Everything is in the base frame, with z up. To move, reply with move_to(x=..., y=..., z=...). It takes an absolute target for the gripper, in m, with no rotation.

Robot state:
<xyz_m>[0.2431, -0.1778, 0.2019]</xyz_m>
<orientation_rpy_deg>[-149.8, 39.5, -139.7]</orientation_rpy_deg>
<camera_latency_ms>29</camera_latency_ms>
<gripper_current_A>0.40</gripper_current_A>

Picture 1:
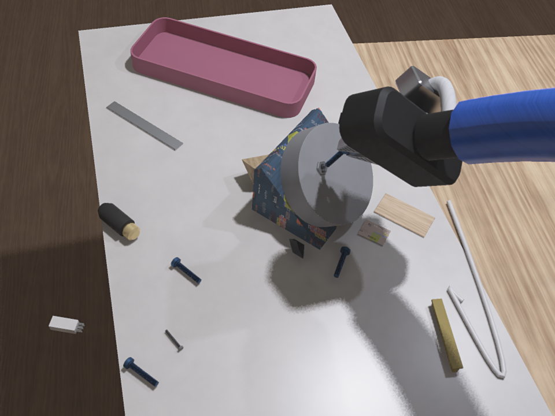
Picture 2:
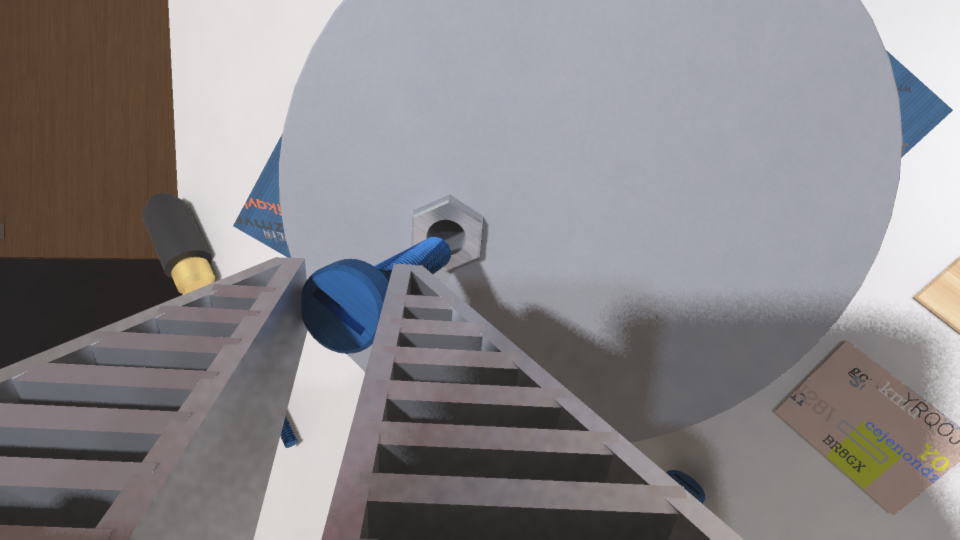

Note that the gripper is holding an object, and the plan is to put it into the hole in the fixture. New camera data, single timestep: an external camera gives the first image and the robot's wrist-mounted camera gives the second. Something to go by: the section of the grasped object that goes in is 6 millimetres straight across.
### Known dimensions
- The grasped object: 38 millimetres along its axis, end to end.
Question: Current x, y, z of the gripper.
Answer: [0.2431, -0.1778, 0.2019]
